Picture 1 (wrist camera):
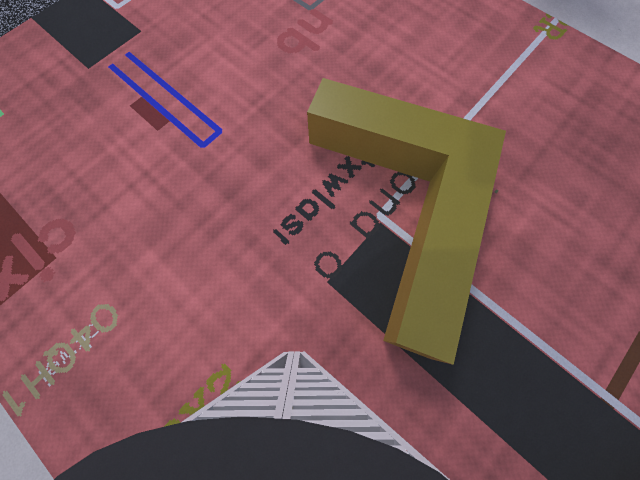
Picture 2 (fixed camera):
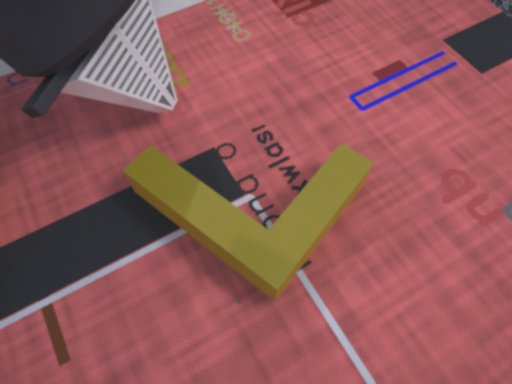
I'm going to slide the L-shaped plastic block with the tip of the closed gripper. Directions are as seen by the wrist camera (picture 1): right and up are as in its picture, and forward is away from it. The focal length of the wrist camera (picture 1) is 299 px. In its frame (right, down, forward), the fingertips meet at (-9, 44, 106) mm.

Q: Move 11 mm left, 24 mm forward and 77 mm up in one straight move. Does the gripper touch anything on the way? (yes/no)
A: no
